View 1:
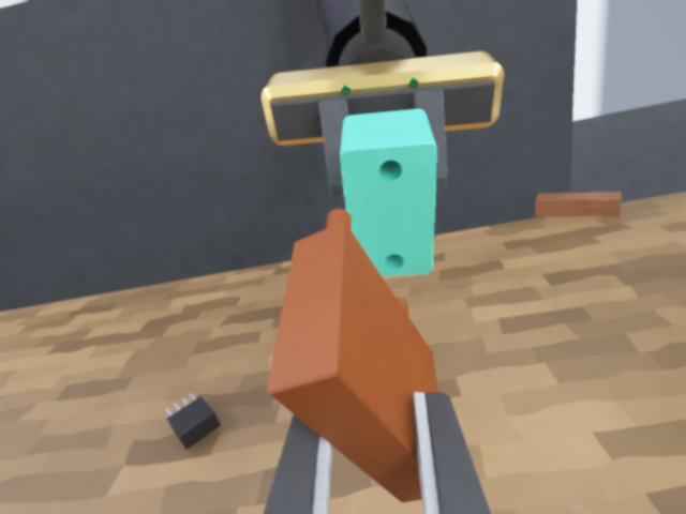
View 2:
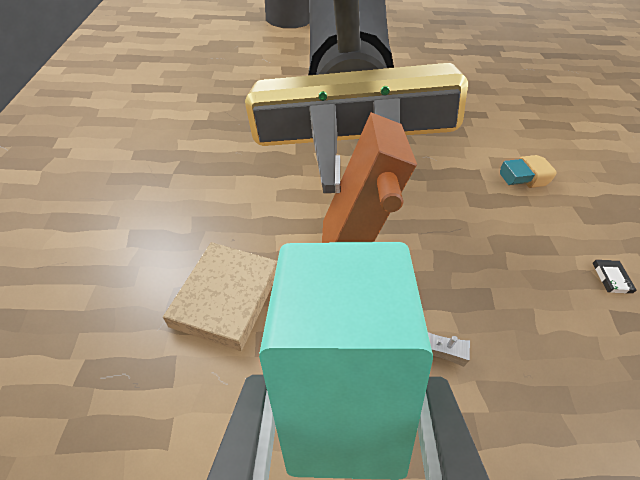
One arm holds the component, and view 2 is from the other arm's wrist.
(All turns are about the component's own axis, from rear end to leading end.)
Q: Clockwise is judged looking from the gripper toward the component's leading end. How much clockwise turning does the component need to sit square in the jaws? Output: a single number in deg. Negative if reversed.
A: 25

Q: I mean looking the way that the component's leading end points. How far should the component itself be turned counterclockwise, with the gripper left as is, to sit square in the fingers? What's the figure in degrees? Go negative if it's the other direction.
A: -25

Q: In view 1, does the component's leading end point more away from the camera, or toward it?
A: Away
